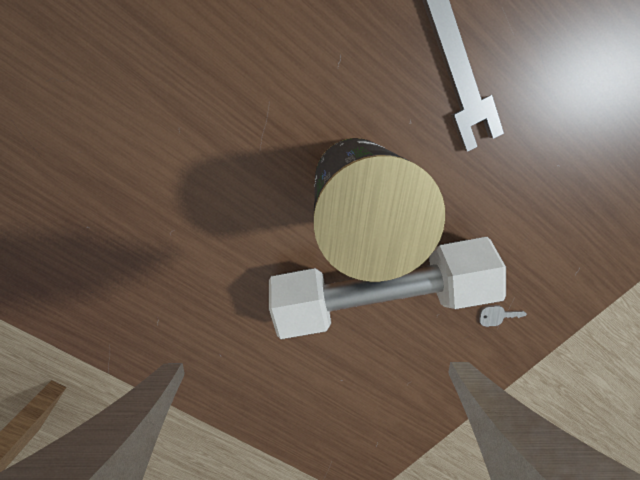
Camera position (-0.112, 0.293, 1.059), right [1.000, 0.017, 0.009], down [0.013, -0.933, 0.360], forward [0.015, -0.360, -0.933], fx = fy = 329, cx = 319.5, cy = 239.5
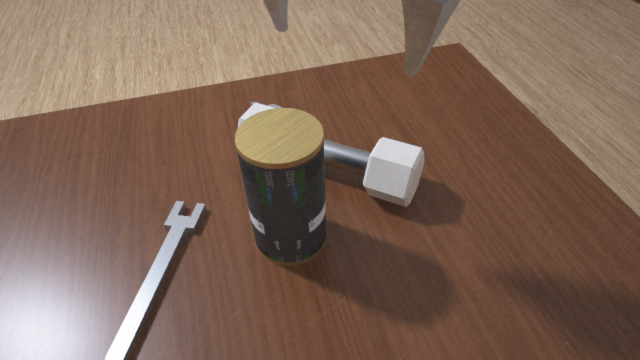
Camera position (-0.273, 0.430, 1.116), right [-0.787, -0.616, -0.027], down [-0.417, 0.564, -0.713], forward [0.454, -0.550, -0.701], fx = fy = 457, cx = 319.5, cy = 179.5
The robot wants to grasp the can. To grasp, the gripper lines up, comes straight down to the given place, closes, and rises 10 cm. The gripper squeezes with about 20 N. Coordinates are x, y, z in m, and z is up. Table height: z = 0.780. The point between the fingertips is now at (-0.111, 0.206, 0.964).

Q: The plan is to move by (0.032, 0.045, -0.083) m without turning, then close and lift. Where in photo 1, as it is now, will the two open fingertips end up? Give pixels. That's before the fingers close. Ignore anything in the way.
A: (287, 194) and (463, 194)

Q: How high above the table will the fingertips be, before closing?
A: 0.101 m

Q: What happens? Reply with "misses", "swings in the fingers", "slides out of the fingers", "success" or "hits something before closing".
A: success
